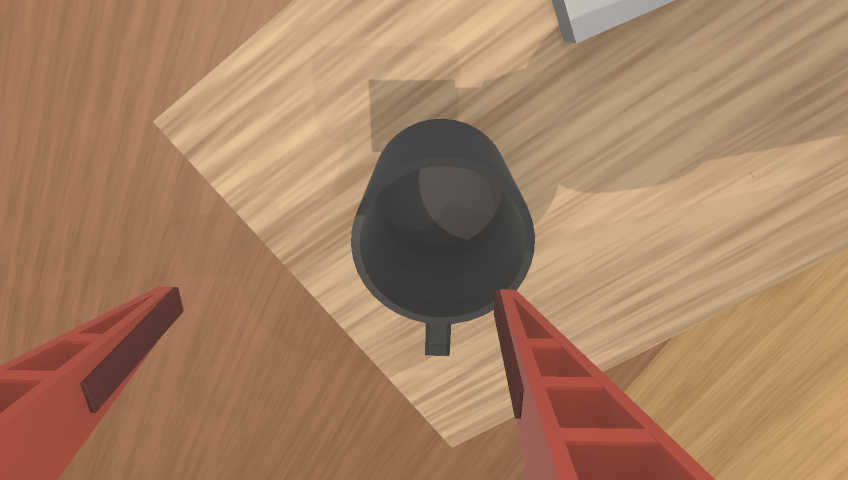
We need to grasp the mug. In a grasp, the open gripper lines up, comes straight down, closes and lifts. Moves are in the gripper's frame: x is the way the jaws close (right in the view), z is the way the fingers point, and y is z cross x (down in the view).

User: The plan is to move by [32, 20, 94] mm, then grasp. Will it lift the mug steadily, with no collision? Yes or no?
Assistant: Yes

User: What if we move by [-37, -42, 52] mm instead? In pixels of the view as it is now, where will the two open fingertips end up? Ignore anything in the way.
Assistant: [119, 109] and [371, 109]

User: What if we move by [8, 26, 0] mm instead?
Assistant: [227, 375] and [517, 379]
